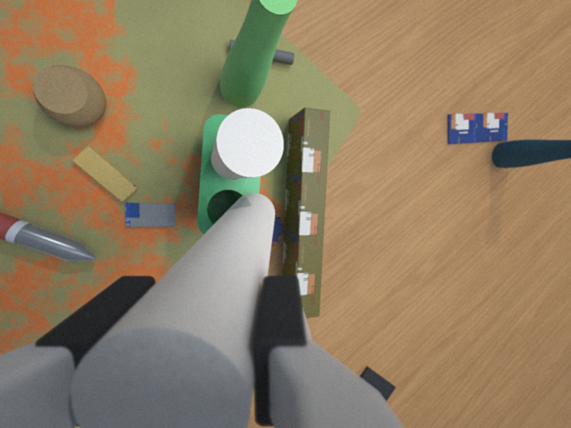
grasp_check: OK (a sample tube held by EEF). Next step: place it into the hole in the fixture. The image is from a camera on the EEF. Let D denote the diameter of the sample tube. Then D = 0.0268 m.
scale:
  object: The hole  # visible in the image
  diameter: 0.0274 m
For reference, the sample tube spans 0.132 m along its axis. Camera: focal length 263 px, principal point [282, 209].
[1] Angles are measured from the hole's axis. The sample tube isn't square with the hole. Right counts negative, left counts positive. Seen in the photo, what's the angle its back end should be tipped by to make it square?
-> -17°
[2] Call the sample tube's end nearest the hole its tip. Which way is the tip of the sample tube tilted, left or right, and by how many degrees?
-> Right, 17 degrees
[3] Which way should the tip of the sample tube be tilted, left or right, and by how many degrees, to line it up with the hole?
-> Left, 17 degrees
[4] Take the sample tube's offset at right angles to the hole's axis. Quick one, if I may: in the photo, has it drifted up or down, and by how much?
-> Down, 1 mm
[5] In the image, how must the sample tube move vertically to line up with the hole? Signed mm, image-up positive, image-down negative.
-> +1 mm
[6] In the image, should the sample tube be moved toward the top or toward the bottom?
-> Top
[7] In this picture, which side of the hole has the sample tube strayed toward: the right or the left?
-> It has strayed toward the right.
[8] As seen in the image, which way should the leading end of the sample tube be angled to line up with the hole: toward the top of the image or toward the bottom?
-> bottom
